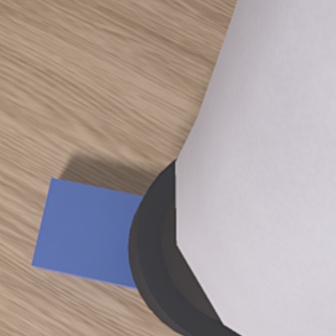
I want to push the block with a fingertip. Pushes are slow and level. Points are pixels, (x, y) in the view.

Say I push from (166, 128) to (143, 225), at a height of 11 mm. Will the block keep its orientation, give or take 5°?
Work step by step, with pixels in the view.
In the view, it goes mostly down.
The center of mass is at (99, 235).
The push's line passes right of the center of mass.
Pushing down, right of the center of mass, turns it clockwise.
Answer: No.
